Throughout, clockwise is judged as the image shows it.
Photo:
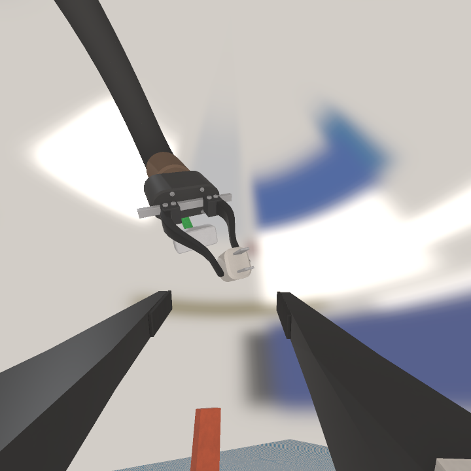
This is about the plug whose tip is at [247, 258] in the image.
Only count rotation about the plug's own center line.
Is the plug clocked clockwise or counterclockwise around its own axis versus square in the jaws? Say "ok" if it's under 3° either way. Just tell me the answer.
Clockwise
